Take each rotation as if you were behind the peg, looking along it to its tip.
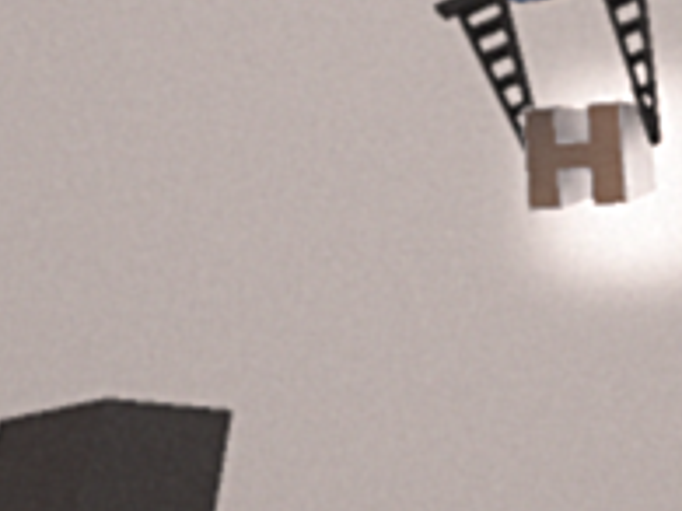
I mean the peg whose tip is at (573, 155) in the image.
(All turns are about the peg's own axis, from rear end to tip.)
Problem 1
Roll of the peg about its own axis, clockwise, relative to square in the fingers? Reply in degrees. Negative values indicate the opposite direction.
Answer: -18
